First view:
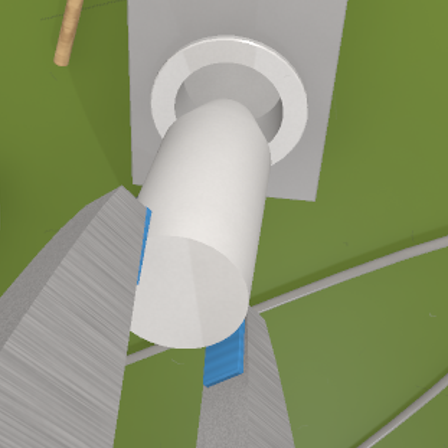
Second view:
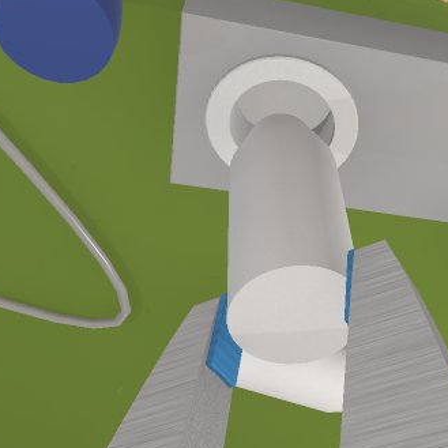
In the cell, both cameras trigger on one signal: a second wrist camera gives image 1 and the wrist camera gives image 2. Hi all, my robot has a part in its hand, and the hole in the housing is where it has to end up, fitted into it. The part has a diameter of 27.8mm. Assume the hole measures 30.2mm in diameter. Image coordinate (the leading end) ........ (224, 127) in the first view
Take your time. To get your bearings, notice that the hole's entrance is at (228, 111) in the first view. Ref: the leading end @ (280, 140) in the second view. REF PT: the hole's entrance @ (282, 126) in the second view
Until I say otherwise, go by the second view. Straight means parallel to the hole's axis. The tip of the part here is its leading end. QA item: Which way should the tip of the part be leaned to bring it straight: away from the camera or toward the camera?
The tip should be leaned 3° toward the camera.
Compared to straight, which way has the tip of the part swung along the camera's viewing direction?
Away from the camera
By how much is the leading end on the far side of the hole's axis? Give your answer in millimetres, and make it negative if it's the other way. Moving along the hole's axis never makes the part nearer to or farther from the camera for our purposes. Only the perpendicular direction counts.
0
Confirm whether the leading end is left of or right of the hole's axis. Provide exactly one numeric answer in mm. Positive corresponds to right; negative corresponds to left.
0
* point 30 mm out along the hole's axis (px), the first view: (218, 175)
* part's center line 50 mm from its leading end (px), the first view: (193, 236)
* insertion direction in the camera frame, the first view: [0.04, -0.60, 0.80]
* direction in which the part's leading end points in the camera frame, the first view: [0.08, -0.53, 0.85]
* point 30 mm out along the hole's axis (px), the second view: (278, 189)
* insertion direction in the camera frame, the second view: [-0.07, -0.63, 0.77]
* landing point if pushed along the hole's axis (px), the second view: (281, 125)
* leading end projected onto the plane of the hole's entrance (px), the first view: (227, 112)
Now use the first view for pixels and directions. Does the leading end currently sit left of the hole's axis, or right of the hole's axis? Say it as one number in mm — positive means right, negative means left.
0
